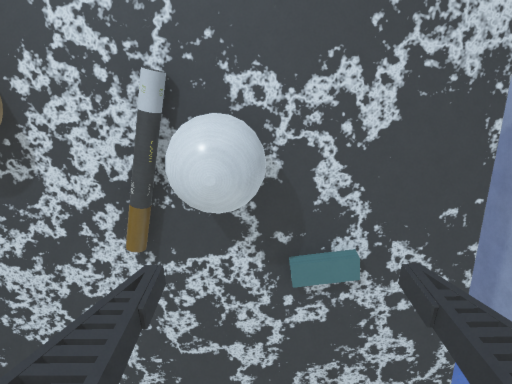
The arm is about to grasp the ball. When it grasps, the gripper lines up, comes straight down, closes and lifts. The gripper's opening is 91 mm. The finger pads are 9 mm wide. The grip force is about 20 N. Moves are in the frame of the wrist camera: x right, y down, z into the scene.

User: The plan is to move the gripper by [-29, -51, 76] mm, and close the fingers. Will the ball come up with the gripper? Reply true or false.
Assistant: true

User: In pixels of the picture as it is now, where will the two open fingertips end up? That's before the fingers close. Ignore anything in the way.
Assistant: [155, 161] and [298, 161]

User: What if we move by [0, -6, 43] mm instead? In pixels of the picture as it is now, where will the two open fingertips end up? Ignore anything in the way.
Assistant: [189, 241] and [361, 240]
